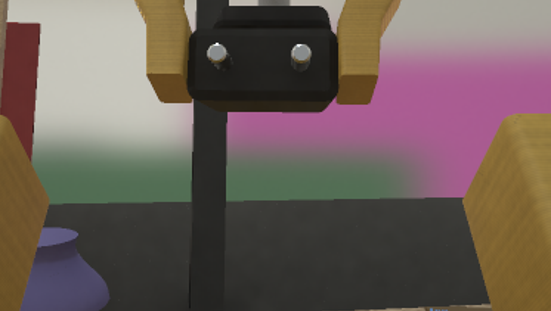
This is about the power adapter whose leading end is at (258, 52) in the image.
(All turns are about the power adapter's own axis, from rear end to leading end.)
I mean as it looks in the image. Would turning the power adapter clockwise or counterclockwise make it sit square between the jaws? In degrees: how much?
0°
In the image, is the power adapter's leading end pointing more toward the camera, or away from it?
toward
